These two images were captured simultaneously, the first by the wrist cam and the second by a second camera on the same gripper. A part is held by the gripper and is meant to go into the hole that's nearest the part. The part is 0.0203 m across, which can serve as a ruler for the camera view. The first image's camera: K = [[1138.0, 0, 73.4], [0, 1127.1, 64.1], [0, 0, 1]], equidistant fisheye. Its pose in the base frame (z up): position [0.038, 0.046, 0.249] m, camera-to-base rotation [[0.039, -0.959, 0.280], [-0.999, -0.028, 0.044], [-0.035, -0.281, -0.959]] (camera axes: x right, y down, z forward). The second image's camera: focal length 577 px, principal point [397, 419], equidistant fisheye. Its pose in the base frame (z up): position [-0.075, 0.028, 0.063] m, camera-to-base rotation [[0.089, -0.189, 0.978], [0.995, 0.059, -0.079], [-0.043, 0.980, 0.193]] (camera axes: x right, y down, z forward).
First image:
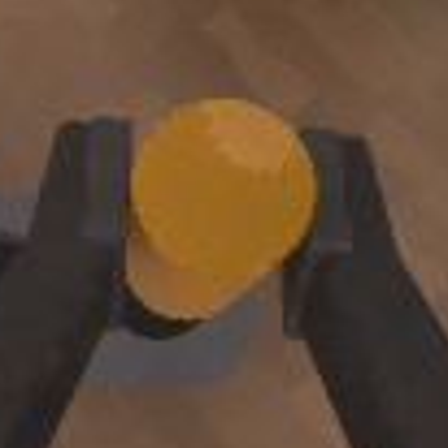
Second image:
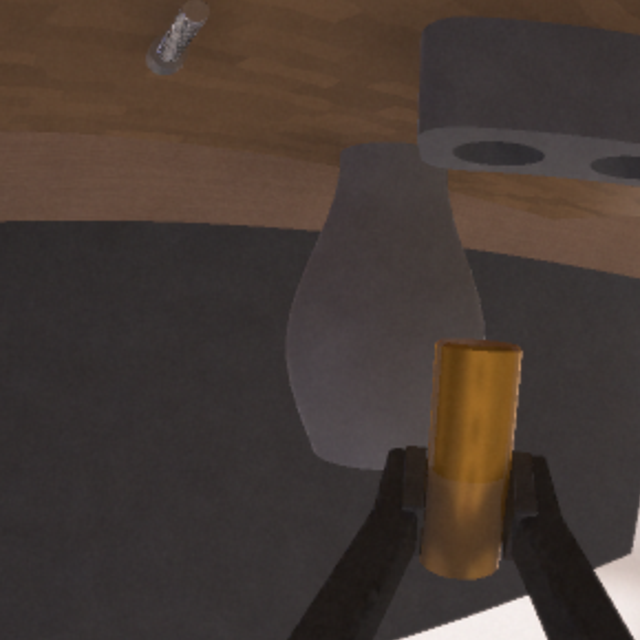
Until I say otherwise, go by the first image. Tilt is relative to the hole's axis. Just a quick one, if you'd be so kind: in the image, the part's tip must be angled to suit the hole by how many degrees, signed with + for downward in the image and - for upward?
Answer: -1.5°
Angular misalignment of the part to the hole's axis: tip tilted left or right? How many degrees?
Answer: Left, 0.8 degrees
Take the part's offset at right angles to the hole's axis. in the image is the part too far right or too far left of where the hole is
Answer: too far right
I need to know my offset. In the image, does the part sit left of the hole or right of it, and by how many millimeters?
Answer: Right of it, 2.6 mm
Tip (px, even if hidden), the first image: [186, 257]
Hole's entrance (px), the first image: [158, 285]
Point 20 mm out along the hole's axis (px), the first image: [163, 275]
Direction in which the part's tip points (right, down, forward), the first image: [0.02, 0.31, 0.95]
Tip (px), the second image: [478, 342]
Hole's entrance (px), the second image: [498, 154]
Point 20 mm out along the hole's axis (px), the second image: [495, 237]
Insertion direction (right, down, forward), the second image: [0.04, -0.98, -0.19]
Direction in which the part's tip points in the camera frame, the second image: [0.05, -0.97, -0.22]
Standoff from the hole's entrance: 44.6 mm
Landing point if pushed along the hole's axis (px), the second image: [487, 154]
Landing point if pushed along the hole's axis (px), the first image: [172, 282]
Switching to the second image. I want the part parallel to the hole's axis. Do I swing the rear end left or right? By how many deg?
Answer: Right, 0.9 degrees
